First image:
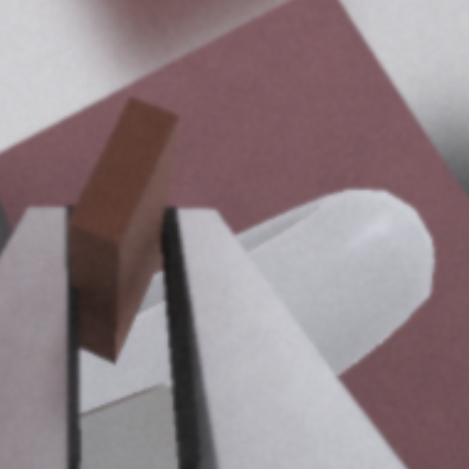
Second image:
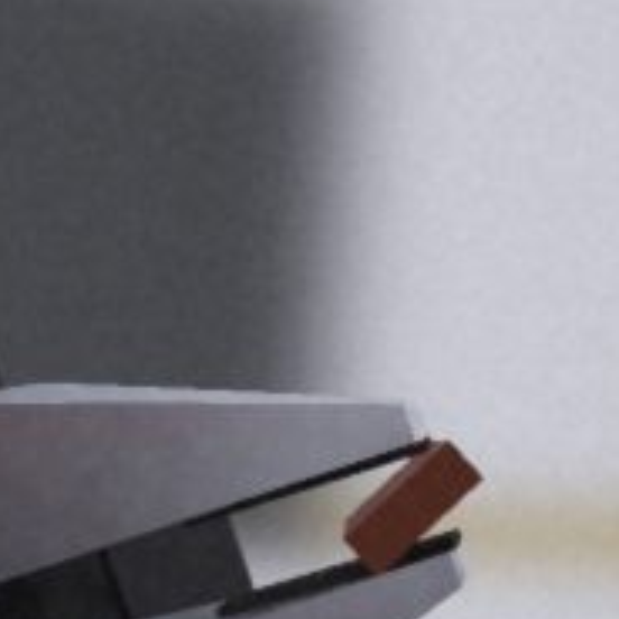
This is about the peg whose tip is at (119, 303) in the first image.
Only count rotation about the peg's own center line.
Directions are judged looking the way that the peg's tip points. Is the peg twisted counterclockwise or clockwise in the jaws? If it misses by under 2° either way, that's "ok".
Clockwise
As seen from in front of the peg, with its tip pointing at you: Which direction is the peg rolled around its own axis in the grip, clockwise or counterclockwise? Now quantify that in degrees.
Counterclockwise, 25°
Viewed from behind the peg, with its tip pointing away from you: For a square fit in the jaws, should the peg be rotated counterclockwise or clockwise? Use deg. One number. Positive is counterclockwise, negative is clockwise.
25
